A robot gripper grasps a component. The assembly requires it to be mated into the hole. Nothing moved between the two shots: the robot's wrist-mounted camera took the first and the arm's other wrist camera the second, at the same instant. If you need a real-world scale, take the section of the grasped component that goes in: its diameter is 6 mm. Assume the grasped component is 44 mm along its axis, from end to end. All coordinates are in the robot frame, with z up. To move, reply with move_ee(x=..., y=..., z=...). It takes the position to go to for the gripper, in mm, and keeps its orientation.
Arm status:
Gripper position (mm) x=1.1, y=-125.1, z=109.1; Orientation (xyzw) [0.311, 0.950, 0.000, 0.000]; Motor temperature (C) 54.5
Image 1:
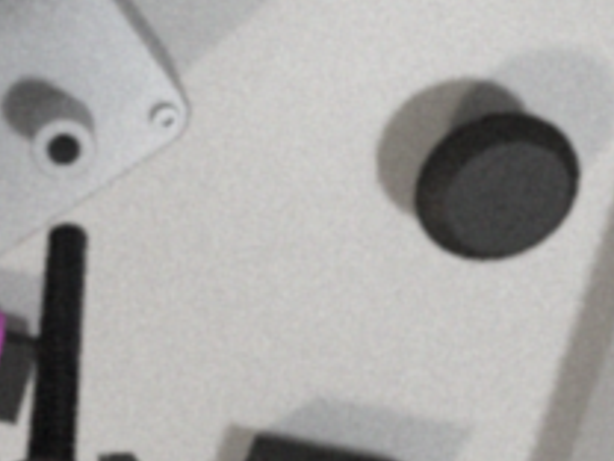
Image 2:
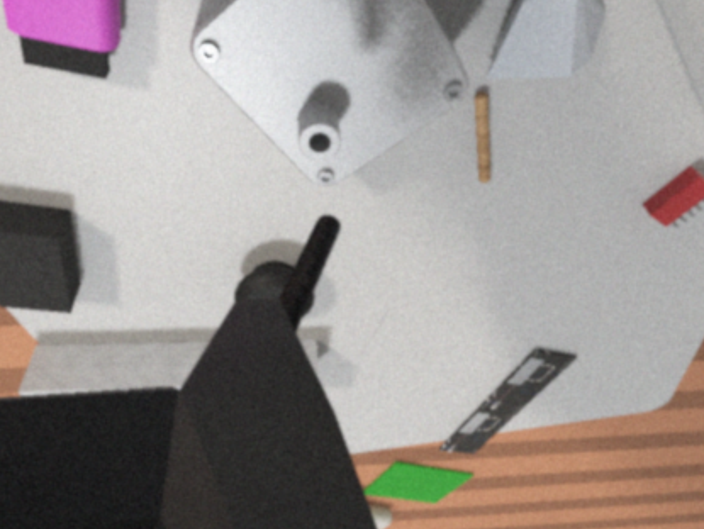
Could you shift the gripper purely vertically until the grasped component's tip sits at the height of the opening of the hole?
move_ee(x=1.1, y=-125.1, z=74.8)
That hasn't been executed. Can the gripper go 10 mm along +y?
move_ee(x=1.1, y=-115.1, z=109.1)
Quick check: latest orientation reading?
[0.311, 0.950, 0.000, 0.000]
